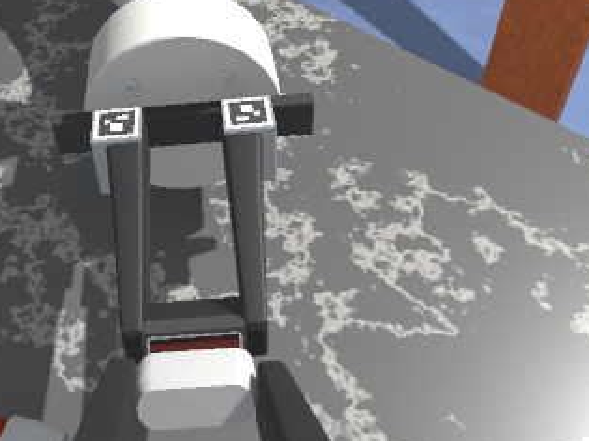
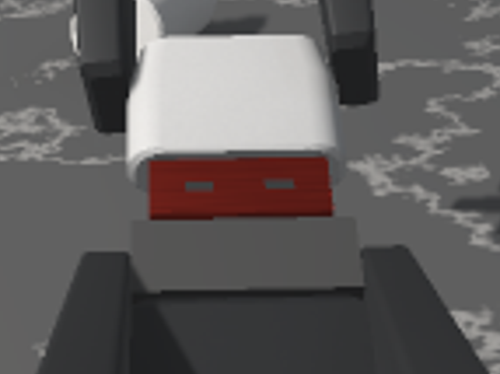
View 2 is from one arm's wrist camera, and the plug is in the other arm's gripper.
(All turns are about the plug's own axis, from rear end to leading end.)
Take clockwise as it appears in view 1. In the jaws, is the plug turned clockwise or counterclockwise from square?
Counterclockwise
